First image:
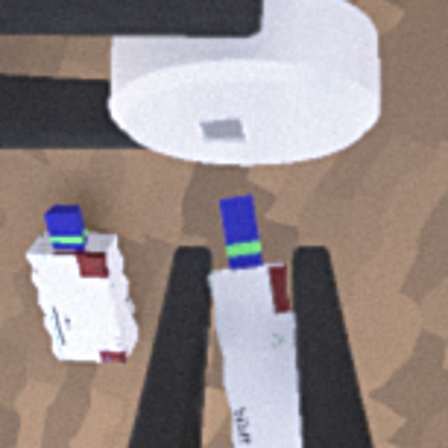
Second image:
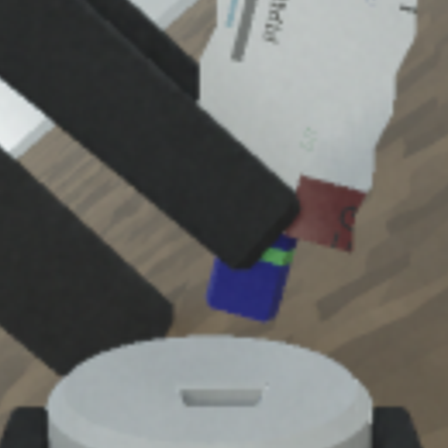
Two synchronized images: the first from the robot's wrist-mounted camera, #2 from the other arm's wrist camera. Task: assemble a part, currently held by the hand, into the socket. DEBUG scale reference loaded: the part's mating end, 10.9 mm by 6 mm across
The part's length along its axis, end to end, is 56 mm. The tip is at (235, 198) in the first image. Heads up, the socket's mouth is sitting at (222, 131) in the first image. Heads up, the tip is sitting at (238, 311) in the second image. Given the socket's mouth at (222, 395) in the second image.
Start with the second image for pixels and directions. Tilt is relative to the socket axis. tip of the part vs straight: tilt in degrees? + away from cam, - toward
-7°

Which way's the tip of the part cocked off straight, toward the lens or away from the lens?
Toward

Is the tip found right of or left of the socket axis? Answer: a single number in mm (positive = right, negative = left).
+2.3

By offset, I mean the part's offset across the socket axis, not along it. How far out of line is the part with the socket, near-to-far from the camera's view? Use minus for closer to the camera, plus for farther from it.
+2.3 mm

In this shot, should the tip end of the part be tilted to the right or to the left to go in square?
It should be tilted to the right.

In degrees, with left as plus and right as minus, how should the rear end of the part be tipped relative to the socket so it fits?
+14°
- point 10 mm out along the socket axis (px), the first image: (221, 184)
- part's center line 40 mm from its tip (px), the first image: (268, 411)
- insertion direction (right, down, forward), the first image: [-0.01, -0.98, 0.19]
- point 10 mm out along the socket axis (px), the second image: (222, 330)
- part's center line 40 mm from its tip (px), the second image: (313, 28)
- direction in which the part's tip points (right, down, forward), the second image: [-0.25, 0.93, 0.27]
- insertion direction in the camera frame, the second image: [0.00, 0.92, 0.40]
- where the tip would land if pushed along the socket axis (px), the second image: (238, 389)
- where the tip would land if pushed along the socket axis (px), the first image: (235, 135)

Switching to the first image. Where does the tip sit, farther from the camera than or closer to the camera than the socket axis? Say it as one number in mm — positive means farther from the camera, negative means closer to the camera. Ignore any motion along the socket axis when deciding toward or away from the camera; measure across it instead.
+2.0

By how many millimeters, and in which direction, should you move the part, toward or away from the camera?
2.0 mm toward the camera
